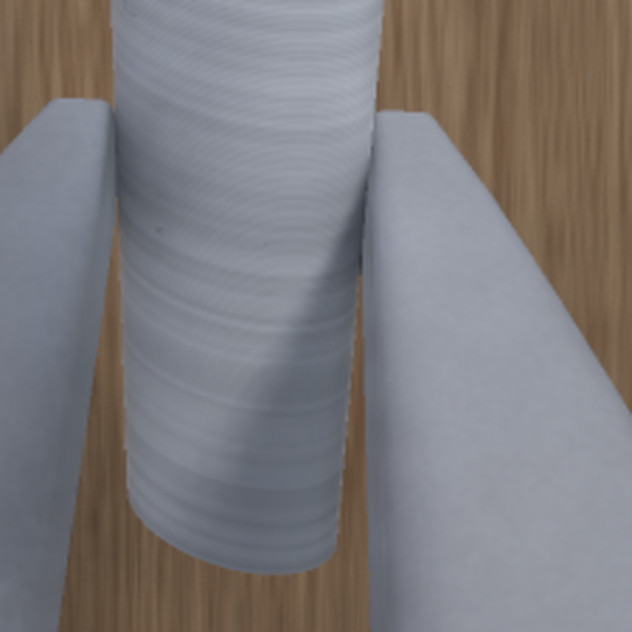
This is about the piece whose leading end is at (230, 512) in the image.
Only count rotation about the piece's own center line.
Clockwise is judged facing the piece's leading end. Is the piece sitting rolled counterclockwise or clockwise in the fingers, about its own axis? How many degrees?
Counterclockwise, 18 degrees
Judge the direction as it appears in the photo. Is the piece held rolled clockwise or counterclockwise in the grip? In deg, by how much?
Clockwise, 18 degrees
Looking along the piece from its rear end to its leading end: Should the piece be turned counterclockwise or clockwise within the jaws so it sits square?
Counterclockwise
